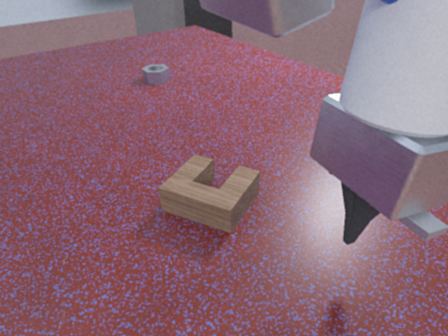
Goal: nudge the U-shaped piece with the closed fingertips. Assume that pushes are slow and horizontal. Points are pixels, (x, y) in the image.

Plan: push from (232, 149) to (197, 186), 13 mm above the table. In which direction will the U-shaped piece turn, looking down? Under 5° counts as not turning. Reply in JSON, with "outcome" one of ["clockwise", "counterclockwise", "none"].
{"outcome": "counterclockwise"}
